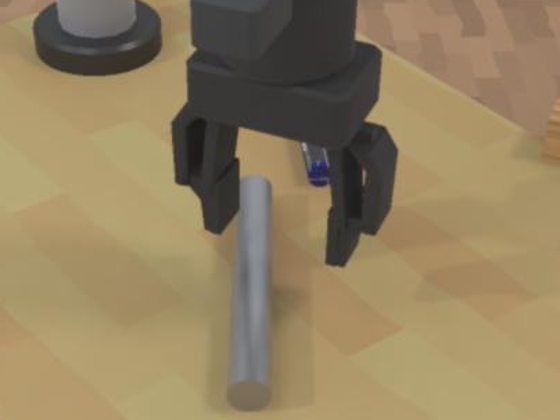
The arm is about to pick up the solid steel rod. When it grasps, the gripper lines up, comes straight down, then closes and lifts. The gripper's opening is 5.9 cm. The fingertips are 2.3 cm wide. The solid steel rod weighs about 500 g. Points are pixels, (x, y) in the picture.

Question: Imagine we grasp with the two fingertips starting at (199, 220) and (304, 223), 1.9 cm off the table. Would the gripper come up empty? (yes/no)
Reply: yes
